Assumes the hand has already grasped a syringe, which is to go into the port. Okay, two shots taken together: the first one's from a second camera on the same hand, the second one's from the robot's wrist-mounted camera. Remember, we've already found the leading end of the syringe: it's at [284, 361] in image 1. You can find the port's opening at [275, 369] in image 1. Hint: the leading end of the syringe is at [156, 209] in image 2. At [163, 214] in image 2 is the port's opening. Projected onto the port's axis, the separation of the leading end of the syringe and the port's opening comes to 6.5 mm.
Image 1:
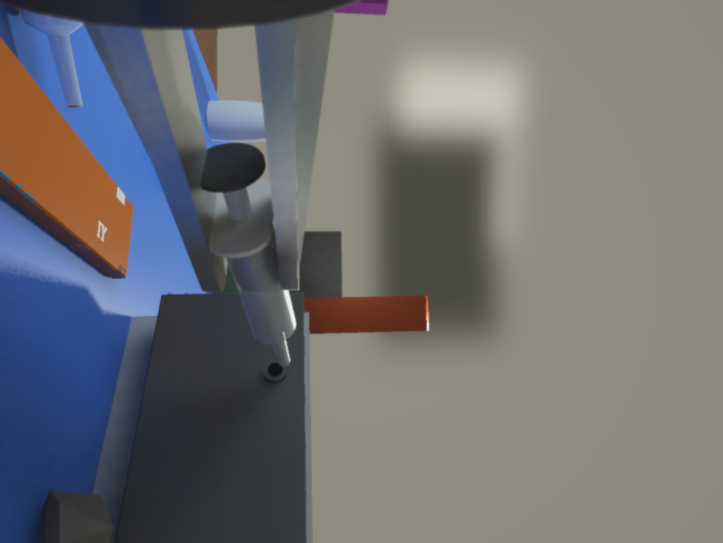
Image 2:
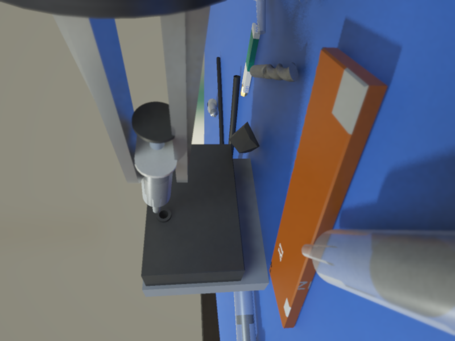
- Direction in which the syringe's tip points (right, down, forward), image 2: [-0.20, 0.48, 0.86]
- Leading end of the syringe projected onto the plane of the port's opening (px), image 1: [284, 368]

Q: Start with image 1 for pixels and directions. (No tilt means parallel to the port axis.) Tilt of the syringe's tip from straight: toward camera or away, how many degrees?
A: Toward, 8°

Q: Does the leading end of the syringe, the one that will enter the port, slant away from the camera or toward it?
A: toward
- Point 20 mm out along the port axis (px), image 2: [160, 198]
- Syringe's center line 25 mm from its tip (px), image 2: [156, 192]
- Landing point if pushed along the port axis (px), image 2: [157, 214]

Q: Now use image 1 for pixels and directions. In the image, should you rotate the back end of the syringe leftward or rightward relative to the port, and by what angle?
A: Rightward, 5°
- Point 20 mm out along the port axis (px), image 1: [271, 345]
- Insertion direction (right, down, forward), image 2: [-0.08, 0.58, 0.81]
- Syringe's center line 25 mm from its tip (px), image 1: [272, 321]
